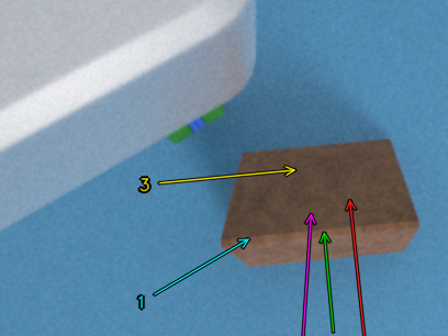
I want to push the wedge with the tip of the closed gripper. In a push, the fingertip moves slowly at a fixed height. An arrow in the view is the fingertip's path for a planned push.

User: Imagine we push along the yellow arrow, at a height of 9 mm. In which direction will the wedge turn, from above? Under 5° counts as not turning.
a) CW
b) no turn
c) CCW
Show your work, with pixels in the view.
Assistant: The push goes from (159, 183) to (294, 170).
In the view, it goes mostly right.
The center of mass is at (321, 208). Projected to the push's height, it's at (322, 213).
The push's line passes above the center of mass.
Pushing right, above the center of mass, turns it clockwise.
Answer: a
